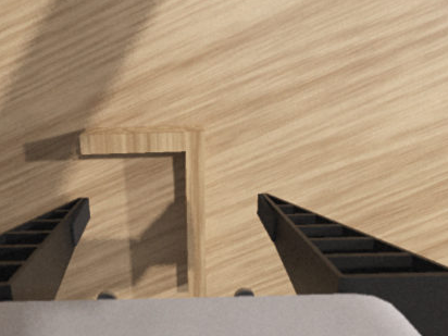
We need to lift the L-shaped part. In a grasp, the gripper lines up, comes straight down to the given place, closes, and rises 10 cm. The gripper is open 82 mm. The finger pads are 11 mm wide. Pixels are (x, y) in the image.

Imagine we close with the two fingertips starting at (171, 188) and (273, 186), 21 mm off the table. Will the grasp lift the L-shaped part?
Yes
